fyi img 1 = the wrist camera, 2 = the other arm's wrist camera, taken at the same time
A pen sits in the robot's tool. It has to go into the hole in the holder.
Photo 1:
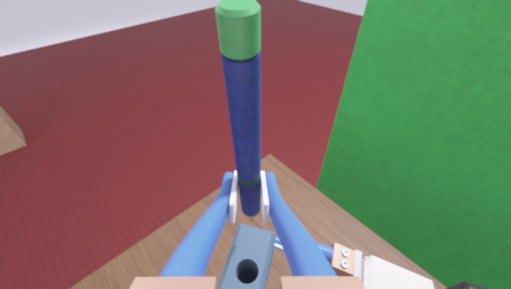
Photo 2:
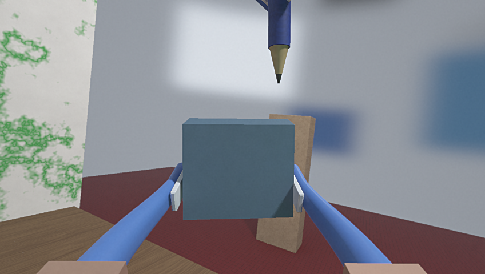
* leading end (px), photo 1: [251, 220]
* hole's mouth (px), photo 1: [247, 270]
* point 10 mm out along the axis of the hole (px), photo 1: [246, 266]
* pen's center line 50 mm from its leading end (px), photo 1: [248, 171]
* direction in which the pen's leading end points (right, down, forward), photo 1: [0.02, 0.65, 0.76]
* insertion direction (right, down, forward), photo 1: [0.02, 0.65, 0.76]
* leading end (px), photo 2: [278, 83]
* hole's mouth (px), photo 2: [228, 119]
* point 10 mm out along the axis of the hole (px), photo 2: [228, 96]
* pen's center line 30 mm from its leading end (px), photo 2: [279, 16]
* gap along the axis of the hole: 16.6 mm
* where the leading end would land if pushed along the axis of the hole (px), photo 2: [278, 119]
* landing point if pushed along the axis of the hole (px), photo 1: [252, 231]

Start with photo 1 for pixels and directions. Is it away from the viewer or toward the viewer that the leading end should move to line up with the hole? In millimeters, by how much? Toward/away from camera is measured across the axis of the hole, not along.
toward, 22.3 mm
